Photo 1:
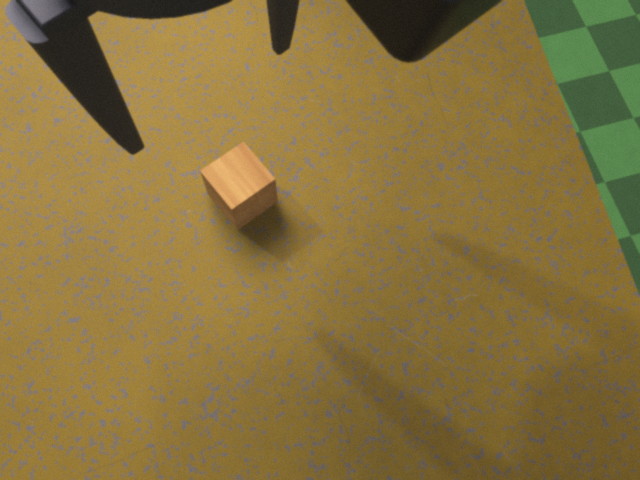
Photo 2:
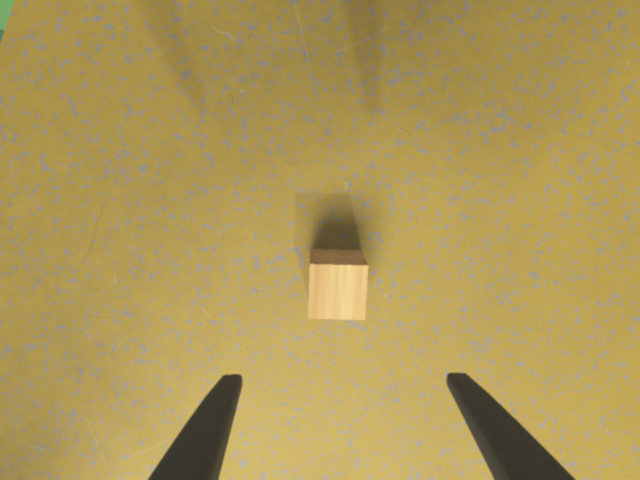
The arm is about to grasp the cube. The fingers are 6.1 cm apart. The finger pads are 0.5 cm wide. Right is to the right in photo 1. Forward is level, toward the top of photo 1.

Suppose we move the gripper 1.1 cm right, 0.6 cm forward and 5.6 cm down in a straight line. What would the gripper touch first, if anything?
Nothing
